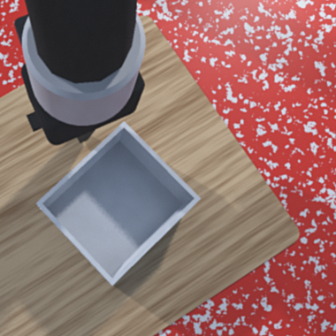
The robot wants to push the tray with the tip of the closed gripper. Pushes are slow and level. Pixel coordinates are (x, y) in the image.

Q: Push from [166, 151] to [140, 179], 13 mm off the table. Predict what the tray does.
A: It slides along with almost no turn.
